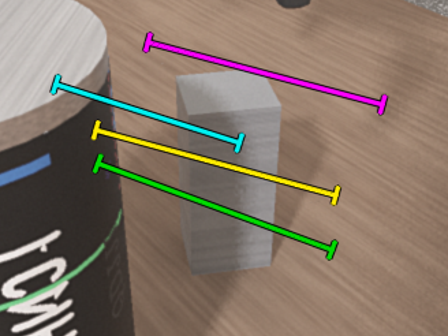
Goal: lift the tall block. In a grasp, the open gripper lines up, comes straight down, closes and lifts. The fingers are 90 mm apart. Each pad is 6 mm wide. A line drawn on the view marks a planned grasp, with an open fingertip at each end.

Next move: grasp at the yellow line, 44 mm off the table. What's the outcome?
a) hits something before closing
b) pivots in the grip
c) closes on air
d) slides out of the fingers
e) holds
d
